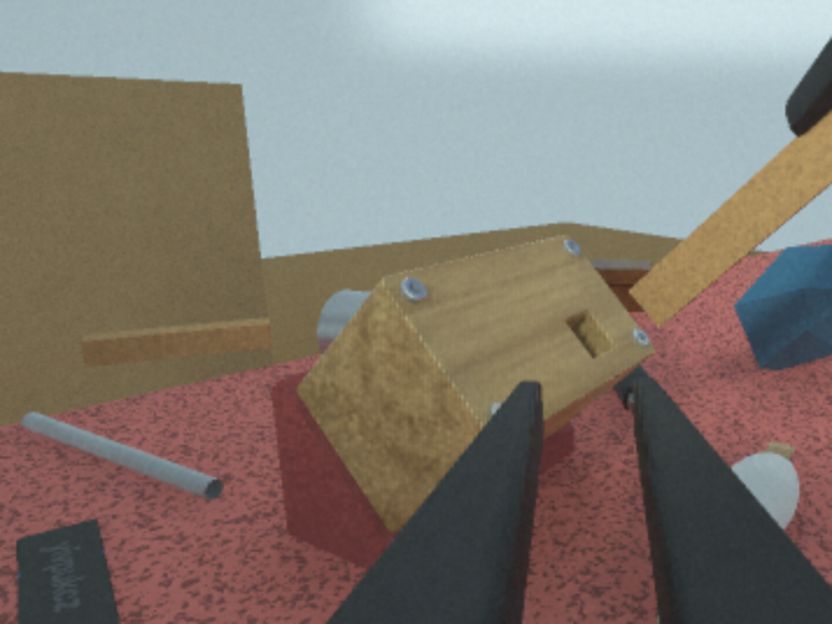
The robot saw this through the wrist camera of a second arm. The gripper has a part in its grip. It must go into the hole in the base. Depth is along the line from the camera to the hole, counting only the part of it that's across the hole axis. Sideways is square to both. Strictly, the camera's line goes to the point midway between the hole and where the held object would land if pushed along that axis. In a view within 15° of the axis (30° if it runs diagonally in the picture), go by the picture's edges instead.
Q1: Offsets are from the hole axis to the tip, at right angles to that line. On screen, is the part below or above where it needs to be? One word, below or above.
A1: below

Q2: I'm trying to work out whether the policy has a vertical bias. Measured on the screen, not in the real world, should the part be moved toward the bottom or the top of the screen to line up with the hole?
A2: Top
